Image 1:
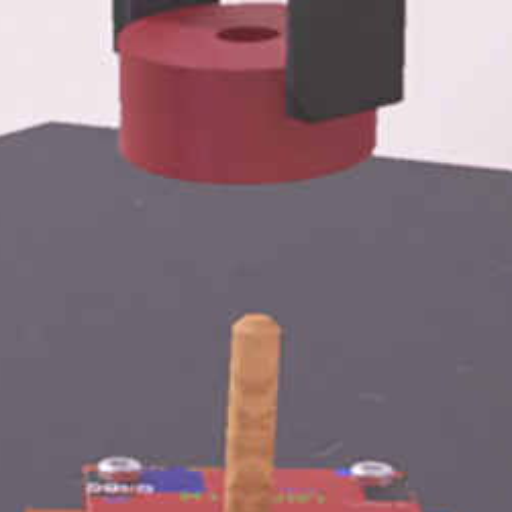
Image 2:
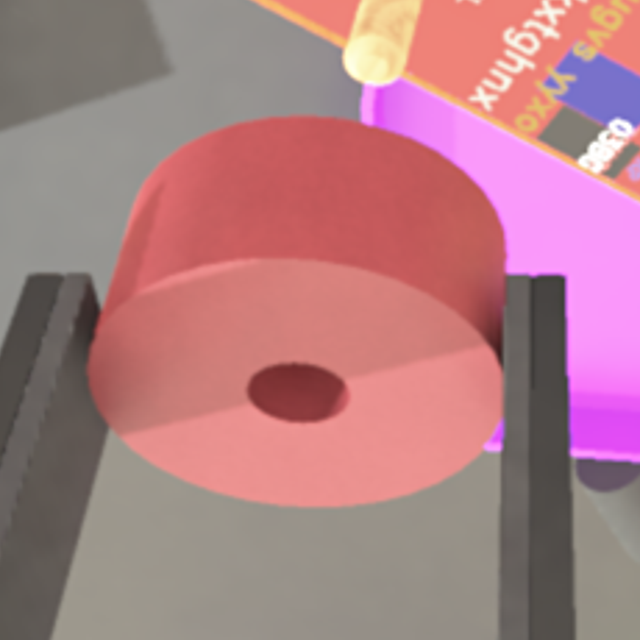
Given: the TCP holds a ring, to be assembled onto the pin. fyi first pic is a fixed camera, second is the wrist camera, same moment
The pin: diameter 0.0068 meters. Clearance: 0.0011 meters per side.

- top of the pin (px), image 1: [256, 317]
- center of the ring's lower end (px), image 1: [247, 146]
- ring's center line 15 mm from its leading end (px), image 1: [247, 42]
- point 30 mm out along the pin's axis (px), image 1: [267, 111]
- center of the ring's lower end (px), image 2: [321, 247]
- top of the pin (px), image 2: [372, 68]
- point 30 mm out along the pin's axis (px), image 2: [314, 262]
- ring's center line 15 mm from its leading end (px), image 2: [300, 382]
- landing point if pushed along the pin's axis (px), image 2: [368, 87]
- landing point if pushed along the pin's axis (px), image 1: [239, 319]
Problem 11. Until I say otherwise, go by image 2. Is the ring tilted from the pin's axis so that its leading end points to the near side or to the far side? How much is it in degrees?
near side, 5.0°
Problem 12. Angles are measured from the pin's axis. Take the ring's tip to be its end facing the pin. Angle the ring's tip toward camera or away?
away
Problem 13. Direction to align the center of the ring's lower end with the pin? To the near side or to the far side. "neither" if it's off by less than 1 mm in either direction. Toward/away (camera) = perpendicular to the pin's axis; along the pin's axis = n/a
near side
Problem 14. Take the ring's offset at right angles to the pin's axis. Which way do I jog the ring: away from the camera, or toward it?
toward
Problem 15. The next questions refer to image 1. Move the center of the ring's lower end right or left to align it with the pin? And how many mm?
right, 2.5 mm
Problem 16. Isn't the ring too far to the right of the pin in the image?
No
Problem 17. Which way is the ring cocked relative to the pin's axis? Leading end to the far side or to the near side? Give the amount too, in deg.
far side, 7.3°
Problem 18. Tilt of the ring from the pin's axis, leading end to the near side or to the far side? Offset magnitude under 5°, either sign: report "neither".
far side
